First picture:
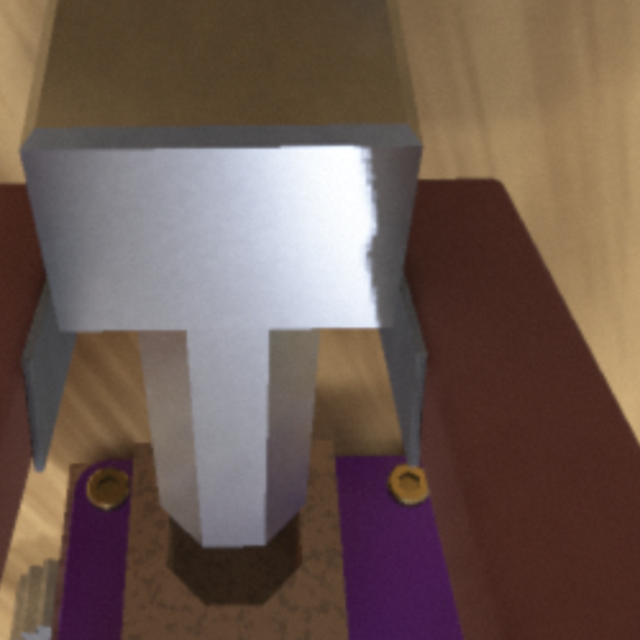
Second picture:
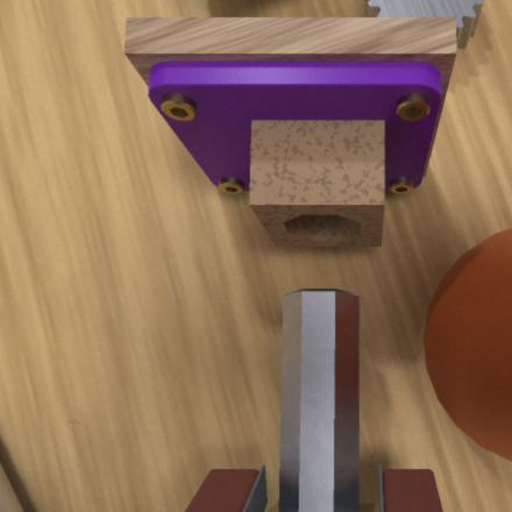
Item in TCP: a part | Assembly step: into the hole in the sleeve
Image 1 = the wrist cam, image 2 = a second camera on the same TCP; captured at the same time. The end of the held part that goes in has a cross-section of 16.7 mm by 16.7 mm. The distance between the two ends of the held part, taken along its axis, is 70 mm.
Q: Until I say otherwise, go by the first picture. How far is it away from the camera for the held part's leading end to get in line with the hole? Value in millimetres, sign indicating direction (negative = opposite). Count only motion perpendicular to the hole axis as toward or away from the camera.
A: 0
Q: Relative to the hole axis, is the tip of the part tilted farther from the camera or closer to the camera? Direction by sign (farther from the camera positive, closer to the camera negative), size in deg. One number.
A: 0
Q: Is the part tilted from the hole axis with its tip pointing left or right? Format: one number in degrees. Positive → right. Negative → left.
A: 0
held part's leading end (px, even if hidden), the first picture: [233, 479]
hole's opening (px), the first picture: [234, 538]
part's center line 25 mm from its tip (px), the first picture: [230, 363]
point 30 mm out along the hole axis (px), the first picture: [231, 419]
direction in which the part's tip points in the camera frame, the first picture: [0.00, 0.69, 0.72]
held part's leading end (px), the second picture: [322, 295]
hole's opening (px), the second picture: [323, 228]
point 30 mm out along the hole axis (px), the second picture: [322, 358]
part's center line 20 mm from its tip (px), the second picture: [321, 384]
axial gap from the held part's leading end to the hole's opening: 16 mm
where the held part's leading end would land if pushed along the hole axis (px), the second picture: [323, 228]
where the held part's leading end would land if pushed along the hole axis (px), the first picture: [234, 537]
